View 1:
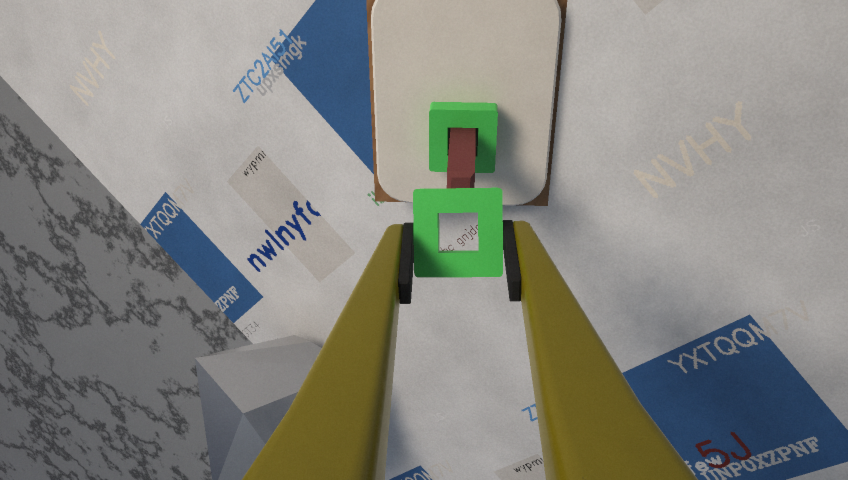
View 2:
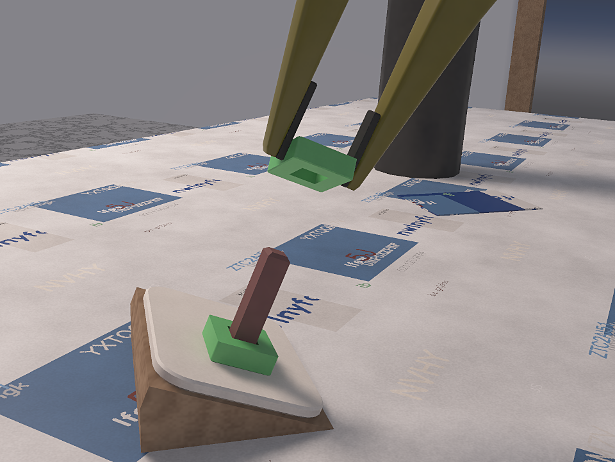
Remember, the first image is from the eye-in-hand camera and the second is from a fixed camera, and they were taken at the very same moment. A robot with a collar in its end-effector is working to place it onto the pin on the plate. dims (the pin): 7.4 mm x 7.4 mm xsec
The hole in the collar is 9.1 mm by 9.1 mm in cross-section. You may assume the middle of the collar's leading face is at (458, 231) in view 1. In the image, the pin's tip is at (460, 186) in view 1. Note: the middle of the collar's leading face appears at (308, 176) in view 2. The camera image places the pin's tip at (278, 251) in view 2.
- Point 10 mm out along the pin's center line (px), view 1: (459, 203)
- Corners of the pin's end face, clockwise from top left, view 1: (451, 177), (470, 177), (469, 194), (451, 194)
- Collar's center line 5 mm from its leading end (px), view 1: (458, 232)
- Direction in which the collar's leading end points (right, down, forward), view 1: [0.07, -0.07, 0.99]
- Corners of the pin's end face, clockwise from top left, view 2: (268, 246), (283, 251), (287, 256), (272, 252)
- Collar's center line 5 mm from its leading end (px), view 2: (312, 161)
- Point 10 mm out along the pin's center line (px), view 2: (290, 222)
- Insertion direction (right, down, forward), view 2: [-0.39, 0.91, 0.17]
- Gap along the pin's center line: 25.1 mm
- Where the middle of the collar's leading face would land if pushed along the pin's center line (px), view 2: (277, 251)
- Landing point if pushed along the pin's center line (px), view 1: (460, 183)

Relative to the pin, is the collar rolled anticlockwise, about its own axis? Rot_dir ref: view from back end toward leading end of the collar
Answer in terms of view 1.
Yes

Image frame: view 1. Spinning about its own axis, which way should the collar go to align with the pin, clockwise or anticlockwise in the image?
It should go clockwise.

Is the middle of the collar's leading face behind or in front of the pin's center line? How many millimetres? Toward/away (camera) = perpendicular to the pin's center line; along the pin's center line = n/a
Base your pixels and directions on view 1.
In front, 0.8 mm

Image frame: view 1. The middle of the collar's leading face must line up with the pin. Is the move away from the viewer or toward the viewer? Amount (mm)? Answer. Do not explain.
Away, 0.8 mm

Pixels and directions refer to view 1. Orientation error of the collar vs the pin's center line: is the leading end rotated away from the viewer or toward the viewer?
Away
